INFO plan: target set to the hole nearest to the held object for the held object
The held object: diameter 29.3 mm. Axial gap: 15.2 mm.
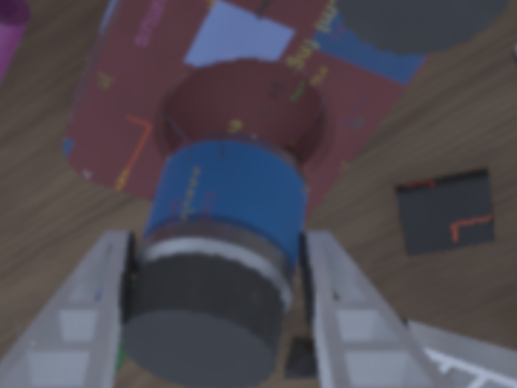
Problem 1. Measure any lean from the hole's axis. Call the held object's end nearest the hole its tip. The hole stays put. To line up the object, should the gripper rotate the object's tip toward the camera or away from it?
Rotate the tip 6° away from the camera.

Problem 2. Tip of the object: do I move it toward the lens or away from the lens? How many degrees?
Away from the lens, 6°

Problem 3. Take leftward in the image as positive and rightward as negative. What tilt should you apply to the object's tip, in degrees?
11°

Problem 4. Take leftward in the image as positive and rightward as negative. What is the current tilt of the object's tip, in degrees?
-11°

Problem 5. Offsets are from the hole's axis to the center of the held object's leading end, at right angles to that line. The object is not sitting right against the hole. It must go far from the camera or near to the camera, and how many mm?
Far from the camera, by 1 mm.

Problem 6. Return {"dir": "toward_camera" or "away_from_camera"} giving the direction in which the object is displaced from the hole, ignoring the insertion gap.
{"dir": "toward_camera"}

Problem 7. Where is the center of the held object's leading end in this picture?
(237, 175)

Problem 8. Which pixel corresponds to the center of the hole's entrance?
(244, 131)

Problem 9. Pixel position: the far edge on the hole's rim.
(246, 191)

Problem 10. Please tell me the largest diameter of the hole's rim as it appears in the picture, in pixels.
164 px

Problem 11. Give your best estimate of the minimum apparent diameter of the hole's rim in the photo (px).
127 px

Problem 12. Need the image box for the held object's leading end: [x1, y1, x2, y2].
[176, 131, 298, 214]

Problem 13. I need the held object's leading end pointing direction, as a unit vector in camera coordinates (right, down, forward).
[0.18, -0.79, 0.59]

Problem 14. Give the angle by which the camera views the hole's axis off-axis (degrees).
40°

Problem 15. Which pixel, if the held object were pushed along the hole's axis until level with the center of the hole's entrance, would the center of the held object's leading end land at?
(236, 127)

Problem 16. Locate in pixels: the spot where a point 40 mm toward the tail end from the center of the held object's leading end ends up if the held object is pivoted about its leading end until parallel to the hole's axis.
(241, 334)
